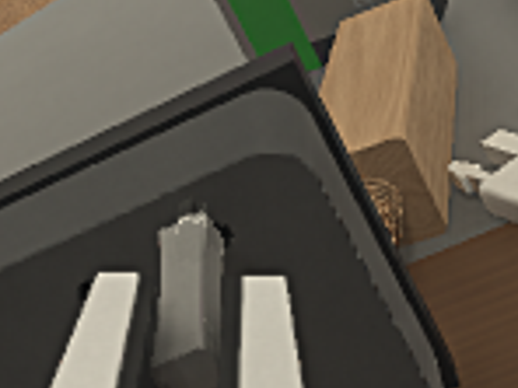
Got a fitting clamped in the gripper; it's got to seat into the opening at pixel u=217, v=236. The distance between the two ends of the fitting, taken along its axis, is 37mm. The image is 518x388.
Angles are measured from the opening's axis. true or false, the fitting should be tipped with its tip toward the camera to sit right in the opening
false
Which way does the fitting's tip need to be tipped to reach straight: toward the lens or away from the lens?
Away from the lens, by 3°.
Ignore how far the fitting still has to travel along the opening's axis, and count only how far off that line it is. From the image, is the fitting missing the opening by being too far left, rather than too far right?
Yes
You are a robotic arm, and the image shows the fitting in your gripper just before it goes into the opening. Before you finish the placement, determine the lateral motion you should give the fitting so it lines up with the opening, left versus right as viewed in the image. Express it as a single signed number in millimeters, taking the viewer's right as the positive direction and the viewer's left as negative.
+3.9 mm
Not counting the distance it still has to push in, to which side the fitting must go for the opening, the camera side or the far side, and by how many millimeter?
To the far side, 8.8 mm.
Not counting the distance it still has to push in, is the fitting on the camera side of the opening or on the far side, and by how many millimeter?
On the camera side, 8.8 mm.
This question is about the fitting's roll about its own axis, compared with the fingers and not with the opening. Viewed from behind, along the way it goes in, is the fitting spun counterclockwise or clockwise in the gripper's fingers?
counterclockwise
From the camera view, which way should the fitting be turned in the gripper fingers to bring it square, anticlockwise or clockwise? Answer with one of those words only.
clockwise
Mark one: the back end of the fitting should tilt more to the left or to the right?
left
